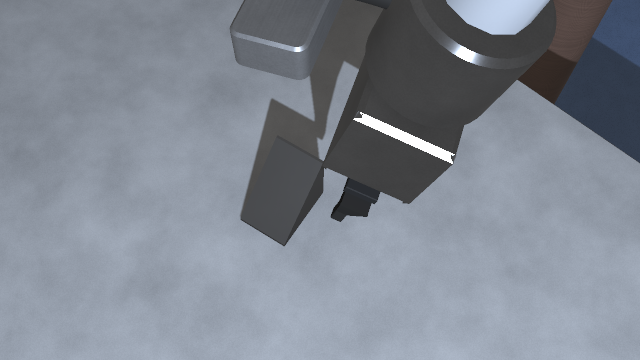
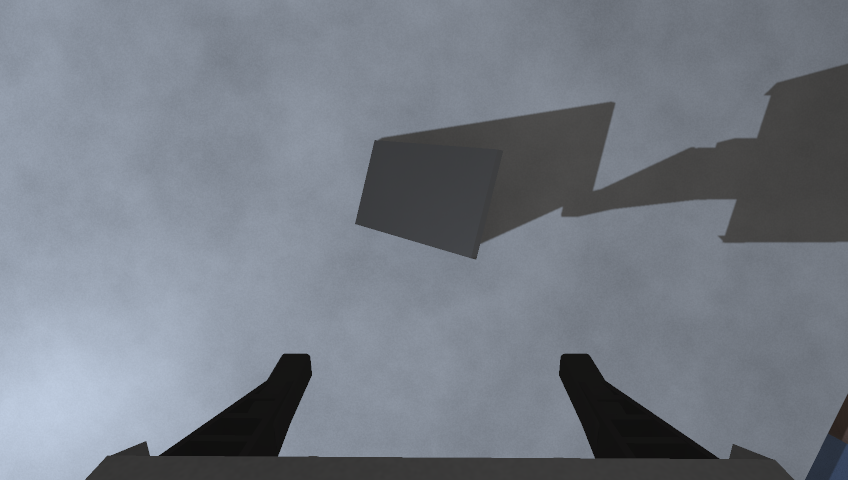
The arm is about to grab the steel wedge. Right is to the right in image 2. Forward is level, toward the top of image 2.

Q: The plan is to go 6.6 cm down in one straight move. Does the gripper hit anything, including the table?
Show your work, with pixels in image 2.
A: Path of the gripper's tip: (434, 364) to (434, 314)
Height above the table: 8.7 cm to 2.1 cm
Nothing is in the way.
Answer: No.
